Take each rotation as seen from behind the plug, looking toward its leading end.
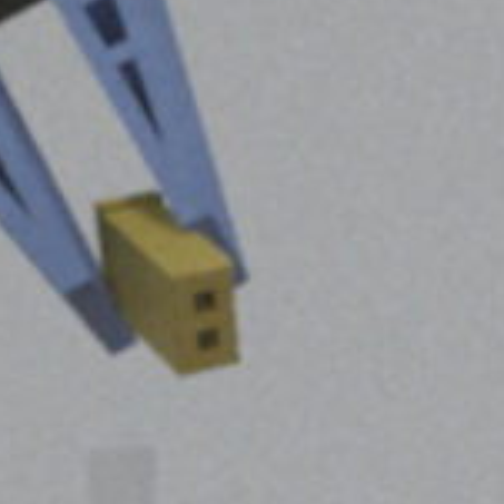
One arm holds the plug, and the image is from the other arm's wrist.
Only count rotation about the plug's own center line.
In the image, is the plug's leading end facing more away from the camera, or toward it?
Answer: toward

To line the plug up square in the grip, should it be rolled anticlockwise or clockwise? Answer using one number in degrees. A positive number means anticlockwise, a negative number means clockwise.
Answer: -24

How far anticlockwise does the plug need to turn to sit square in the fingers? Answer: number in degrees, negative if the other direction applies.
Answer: -24
